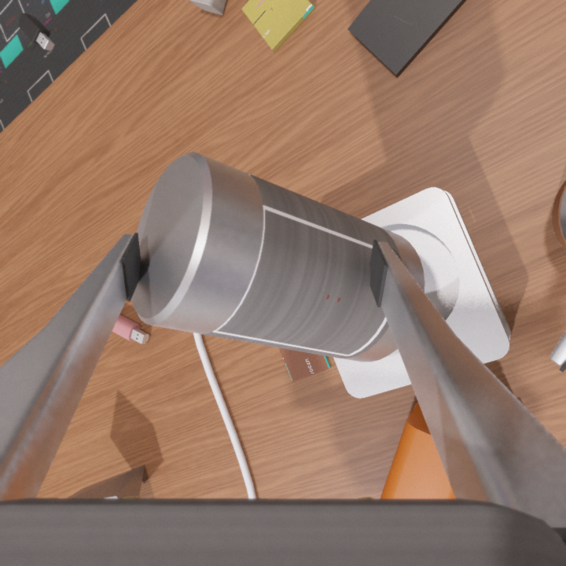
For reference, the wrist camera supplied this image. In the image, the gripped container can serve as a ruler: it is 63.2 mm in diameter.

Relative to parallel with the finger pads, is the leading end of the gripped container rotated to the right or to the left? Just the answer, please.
right

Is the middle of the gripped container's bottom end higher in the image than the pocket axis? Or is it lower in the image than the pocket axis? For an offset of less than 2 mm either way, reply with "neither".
neither

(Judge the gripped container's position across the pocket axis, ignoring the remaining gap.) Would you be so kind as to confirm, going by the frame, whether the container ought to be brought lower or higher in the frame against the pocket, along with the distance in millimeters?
Higher, 1.1 mm

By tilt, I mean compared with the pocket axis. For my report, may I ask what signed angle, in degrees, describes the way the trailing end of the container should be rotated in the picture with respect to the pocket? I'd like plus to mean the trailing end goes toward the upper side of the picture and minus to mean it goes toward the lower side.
-16°

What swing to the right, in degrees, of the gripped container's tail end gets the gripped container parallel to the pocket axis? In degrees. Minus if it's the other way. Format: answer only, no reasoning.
29

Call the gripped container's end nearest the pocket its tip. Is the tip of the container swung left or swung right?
It's swung right.
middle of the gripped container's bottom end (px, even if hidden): (372, 296)
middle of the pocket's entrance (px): (398, 282)
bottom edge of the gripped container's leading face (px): (358, 356)
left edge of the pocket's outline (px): (342, 279)
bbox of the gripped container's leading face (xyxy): [331, 236, 423, 357]
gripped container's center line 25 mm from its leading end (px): (334, 285)
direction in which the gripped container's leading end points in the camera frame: [0.79, 0.21, 0.57]

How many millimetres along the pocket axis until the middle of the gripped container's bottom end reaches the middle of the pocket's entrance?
Unclear when looking along the axis: probably 39 to 69 mm. A side view would settle it.
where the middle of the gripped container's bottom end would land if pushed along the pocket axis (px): (397, 284)
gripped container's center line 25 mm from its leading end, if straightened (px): (357, 304)
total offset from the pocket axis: 1.2 mm
